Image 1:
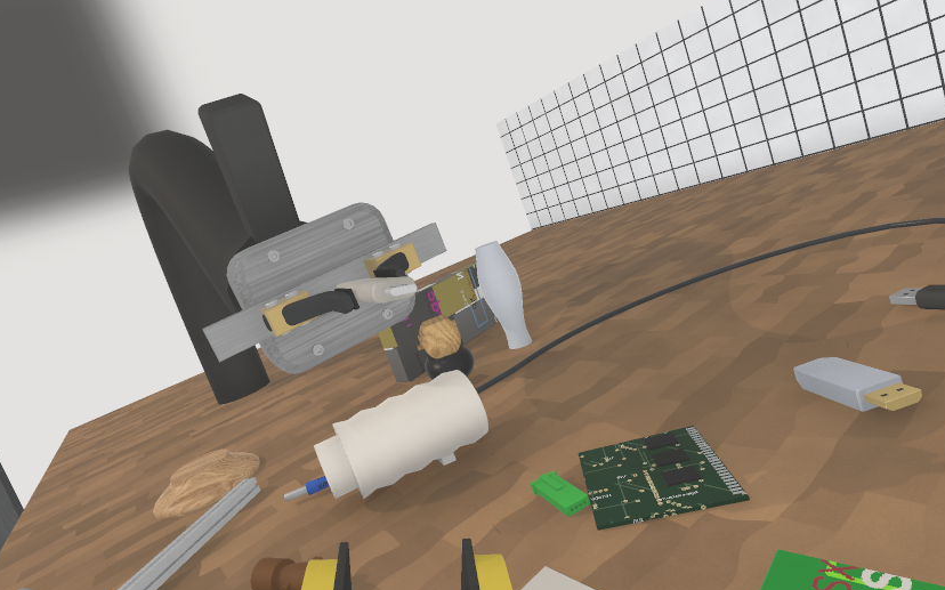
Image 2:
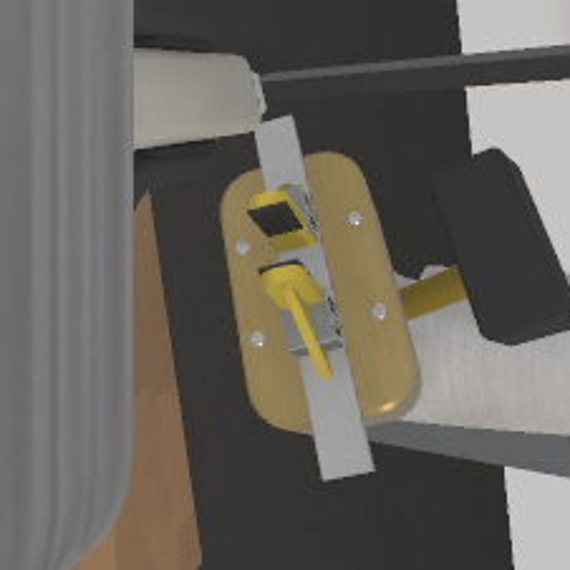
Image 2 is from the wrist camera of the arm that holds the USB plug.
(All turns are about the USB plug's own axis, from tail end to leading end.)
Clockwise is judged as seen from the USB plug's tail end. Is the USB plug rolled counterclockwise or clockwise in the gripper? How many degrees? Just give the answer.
Counterclockwise, 15 deg

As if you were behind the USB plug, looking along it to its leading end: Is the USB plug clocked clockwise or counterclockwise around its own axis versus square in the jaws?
Counterclockwise

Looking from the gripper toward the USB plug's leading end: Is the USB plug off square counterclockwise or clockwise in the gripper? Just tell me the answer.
Counterclockwise
